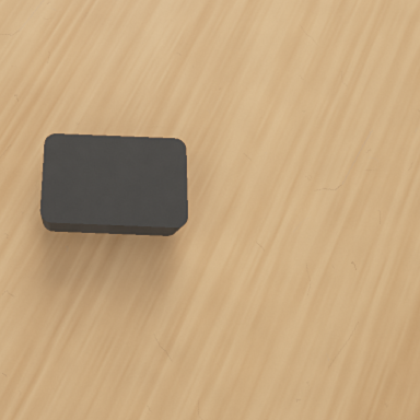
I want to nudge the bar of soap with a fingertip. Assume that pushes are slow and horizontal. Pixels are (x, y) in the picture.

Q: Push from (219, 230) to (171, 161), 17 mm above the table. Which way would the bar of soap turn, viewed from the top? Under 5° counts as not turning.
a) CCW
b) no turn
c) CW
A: a

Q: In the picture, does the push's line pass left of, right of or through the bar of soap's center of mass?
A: Right of it

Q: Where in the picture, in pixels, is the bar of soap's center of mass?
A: (112, 185)

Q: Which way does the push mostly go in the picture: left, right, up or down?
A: up
